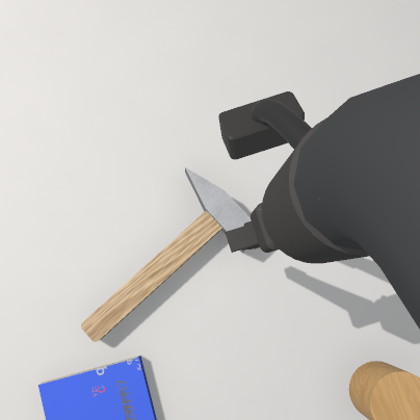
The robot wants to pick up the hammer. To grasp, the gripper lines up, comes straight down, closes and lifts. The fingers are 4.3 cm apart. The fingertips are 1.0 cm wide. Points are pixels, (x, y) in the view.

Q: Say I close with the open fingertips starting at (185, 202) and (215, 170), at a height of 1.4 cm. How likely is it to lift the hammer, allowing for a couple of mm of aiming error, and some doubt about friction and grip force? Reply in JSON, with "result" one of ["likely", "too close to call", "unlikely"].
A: {"result": "too close to call"}
